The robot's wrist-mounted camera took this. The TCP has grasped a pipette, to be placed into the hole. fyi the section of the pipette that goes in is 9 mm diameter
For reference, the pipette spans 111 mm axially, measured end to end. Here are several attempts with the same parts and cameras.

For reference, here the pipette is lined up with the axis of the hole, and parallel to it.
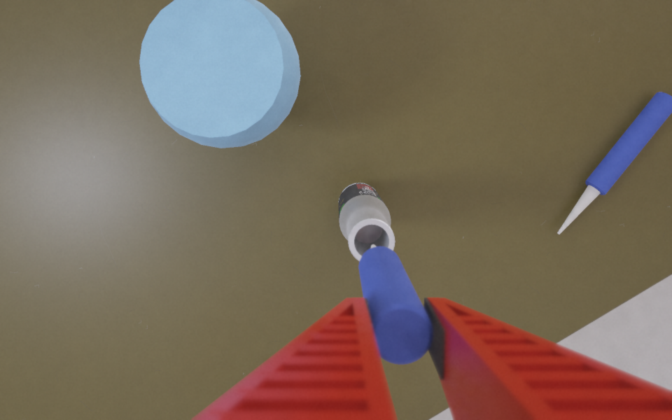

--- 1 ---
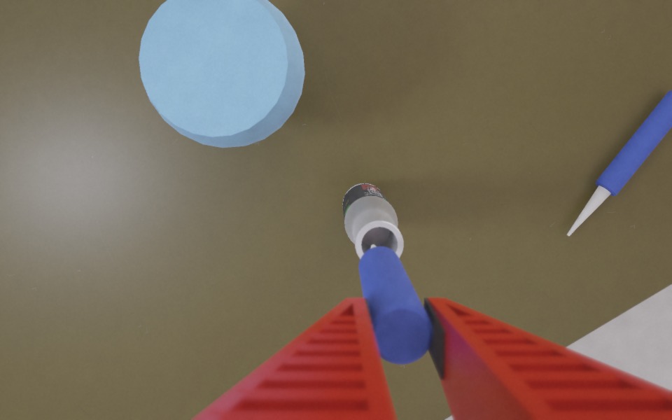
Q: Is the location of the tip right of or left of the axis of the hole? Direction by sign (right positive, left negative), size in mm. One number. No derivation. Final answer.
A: -2.7
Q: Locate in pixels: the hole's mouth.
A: (379, 244)
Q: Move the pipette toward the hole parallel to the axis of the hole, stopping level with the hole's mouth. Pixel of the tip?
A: (373, 245)
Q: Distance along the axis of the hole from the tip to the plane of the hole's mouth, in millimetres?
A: Unclear from nearly end-on: about 0 to 6 mm. A side view would help.

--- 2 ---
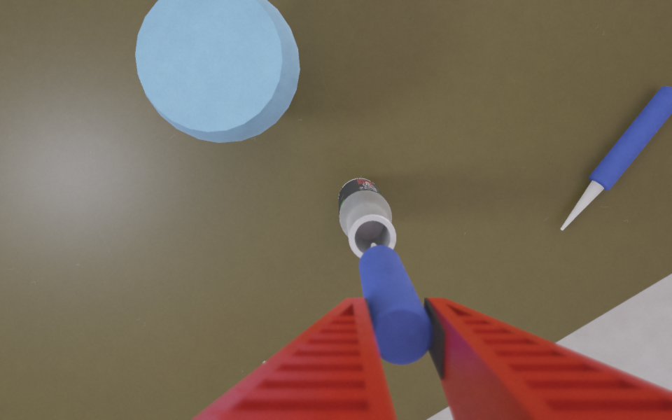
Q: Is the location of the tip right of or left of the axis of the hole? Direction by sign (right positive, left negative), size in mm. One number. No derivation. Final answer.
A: 0.0
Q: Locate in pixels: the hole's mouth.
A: (372, 238)
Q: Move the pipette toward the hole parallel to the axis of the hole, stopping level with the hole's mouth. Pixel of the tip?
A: (372, 242)
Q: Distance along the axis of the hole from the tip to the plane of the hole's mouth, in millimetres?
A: Unclear from nearly end-on: about 0 to 10 mm. A side view would help.

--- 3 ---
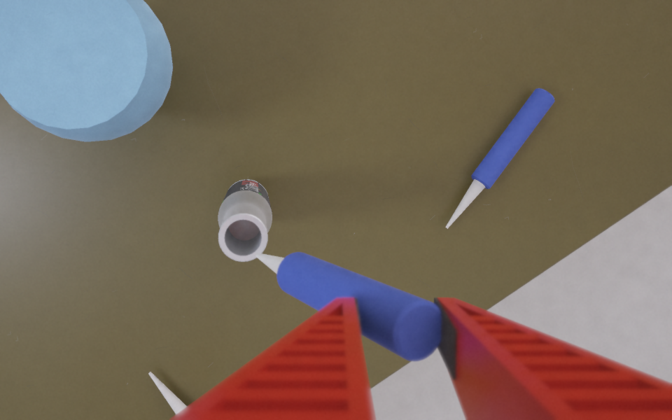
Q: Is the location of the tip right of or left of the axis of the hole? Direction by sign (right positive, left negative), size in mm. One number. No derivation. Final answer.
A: 5.9
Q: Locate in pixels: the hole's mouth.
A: (243, 237)
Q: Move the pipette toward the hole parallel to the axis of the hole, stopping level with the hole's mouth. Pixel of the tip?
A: (257, 250)
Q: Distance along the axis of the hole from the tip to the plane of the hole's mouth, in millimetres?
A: Unclear from nearly end-on: about 0 to 15 mm. A side view would help.

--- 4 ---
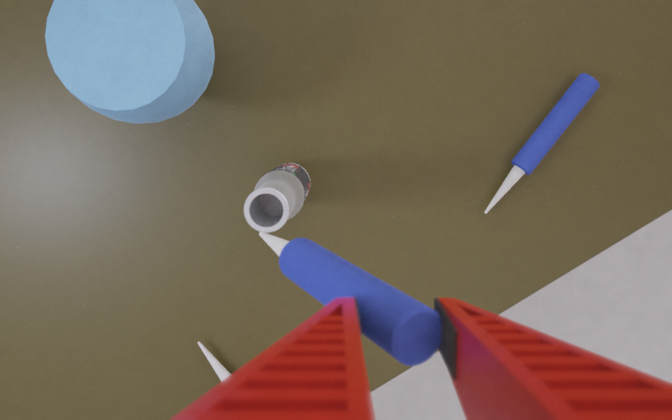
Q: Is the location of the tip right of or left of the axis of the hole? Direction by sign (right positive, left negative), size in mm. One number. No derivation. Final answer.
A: 1.3
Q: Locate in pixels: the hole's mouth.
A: (266, 210)
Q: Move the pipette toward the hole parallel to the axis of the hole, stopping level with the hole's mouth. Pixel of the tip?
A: (269, 222)
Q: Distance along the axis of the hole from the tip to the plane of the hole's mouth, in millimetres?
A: Unclear from nearly end-on: about 7 to 35 mm. A side view would help.

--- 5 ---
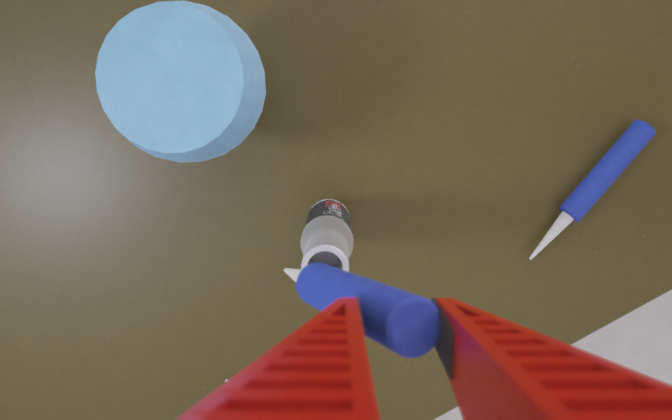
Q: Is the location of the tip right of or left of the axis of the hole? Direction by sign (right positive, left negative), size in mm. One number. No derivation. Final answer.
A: -15.8
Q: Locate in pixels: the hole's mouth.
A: (324, 268)
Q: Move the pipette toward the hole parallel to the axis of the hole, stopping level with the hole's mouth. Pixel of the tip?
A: (287, 265)
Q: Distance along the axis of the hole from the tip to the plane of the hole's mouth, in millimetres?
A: Unclear from nearly end-on: about 0 to 13 mm. A side view would help.

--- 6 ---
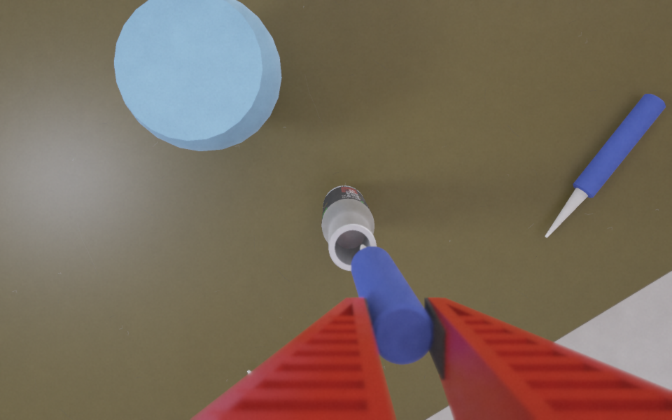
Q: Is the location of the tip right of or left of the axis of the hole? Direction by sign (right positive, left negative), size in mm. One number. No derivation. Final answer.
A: 4.0
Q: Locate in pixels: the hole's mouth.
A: (352, 247)
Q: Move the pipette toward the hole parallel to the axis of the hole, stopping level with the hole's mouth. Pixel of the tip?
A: (361, 244)
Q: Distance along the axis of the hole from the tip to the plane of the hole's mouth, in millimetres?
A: Unclear from nearly end-on: about 0 to 8 mm. A side view would help.

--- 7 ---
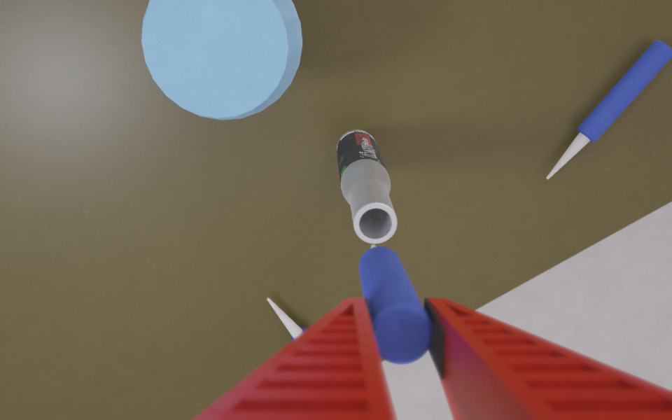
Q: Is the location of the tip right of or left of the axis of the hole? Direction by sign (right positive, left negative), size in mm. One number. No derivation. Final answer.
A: -3.3
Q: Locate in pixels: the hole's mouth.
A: (375, 223)
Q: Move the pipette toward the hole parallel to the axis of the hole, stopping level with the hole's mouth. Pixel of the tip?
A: (367, 222)
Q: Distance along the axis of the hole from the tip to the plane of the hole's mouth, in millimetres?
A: 28.7 mm
